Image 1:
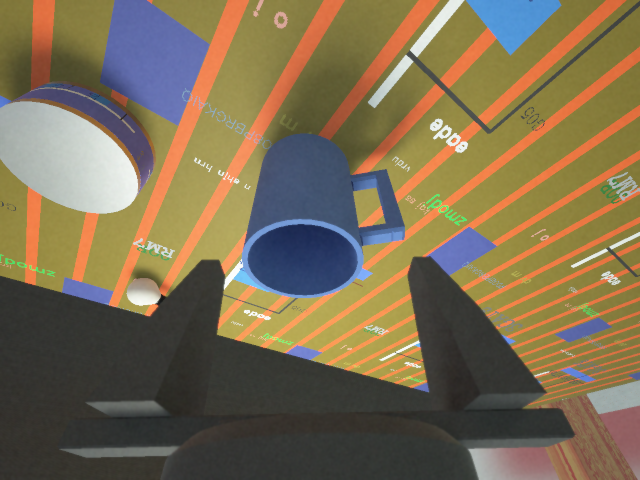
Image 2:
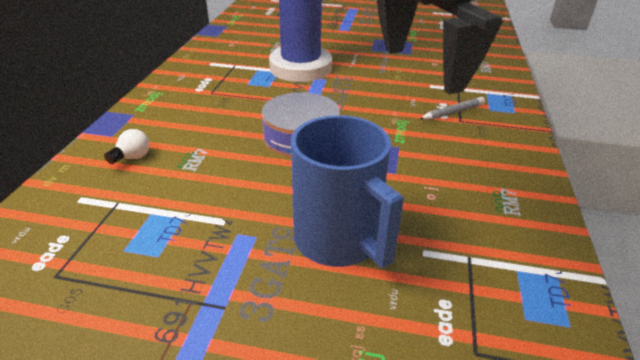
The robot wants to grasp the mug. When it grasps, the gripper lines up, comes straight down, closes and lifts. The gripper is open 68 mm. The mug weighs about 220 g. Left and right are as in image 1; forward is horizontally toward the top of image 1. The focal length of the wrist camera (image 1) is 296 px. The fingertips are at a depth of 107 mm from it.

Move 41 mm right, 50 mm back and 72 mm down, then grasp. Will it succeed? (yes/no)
yes

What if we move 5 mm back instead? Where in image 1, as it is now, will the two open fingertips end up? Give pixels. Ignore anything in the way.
(225, 276) and (407, 273)

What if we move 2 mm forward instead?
(221, 264) and (411, 261)

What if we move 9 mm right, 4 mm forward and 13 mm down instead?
(250, 235) and (427, 232)

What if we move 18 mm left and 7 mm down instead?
(178, 253) and (358, 250)
